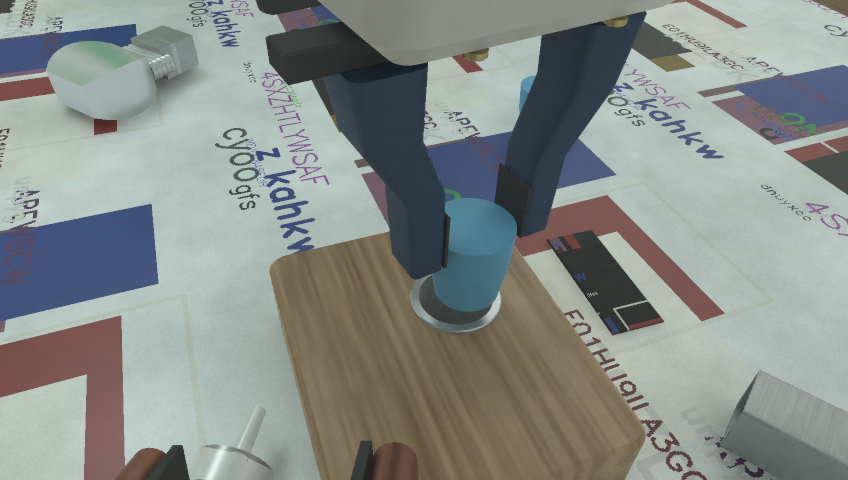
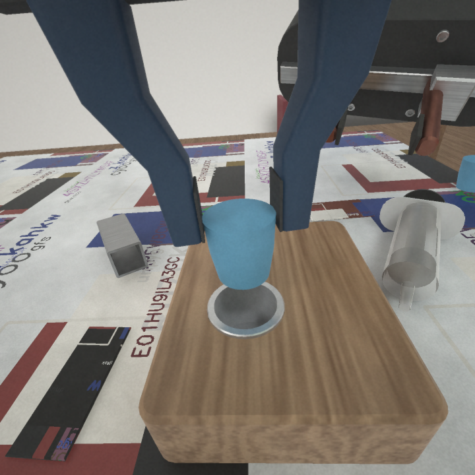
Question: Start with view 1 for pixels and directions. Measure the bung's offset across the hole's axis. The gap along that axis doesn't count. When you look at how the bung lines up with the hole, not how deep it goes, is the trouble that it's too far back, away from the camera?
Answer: No
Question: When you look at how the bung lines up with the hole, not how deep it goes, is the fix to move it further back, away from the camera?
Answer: Yes
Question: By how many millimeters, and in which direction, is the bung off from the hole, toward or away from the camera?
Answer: 5.7 mm toward the camera
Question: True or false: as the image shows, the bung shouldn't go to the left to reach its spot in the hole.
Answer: False
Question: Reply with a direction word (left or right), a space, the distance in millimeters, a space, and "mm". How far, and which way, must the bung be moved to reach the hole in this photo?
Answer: left 3.0 mm
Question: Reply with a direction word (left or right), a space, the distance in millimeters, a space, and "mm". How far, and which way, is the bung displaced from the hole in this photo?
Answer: right 3.0 mm
